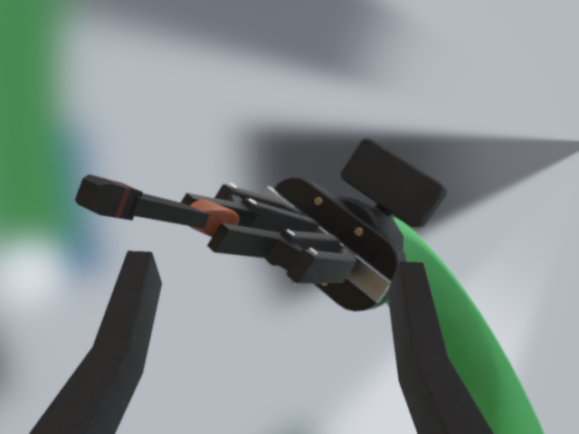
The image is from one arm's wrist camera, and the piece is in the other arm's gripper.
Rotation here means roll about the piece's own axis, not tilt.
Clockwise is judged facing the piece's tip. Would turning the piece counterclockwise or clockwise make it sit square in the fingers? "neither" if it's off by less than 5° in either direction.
clockwise
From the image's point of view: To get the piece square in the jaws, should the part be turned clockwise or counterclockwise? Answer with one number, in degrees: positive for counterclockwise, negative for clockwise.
-15.2
